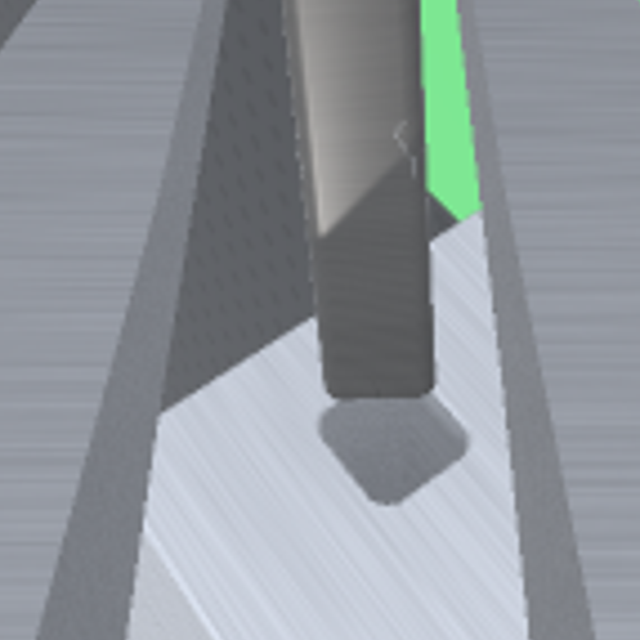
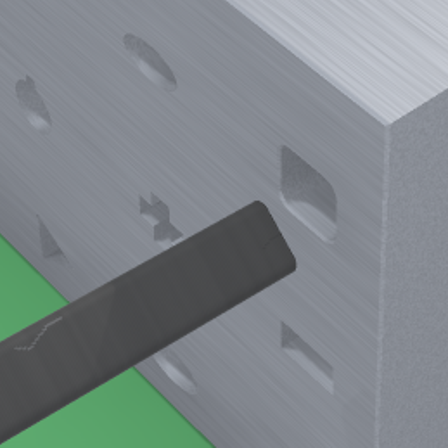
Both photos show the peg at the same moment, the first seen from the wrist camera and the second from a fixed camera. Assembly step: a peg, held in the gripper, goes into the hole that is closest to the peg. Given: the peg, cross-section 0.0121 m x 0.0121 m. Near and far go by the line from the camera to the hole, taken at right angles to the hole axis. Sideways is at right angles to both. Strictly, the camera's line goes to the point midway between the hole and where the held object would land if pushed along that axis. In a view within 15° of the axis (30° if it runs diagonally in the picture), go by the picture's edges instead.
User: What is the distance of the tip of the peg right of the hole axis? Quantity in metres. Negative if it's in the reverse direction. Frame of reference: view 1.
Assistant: -0.002

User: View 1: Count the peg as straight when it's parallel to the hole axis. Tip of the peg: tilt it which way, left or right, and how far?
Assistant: 3° to the left

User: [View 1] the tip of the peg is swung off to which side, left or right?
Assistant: right

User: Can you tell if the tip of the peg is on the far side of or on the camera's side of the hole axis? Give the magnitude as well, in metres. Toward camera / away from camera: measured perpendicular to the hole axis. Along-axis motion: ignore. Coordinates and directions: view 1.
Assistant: 0.003 m to the far side

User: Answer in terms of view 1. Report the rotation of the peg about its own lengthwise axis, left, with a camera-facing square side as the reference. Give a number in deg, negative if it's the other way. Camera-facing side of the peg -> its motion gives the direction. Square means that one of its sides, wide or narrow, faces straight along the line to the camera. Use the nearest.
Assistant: +3

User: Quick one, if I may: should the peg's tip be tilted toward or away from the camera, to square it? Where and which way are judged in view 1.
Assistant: Toward
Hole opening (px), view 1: (393, 430)
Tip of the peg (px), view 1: (379, 348)
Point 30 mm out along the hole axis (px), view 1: (397, 254)
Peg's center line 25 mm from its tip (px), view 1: (368, 203)
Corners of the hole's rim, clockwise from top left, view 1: (310, 419), (403, 356), (478, 441), (382, 512)
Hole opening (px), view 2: (306, 194)
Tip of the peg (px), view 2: (265, 241)
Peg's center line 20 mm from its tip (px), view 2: (159, 301)
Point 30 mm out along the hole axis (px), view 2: (151, 291)
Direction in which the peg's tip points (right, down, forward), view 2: [0.73, -0.36, 0.58]
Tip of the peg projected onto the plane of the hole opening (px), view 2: (319, 206)
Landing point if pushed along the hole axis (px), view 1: (378, 408)

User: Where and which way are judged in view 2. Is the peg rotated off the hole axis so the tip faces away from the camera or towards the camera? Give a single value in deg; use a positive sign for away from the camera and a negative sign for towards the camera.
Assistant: +3

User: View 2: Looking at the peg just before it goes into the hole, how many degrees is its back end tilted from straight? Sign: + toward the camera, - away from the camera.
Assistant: +3°
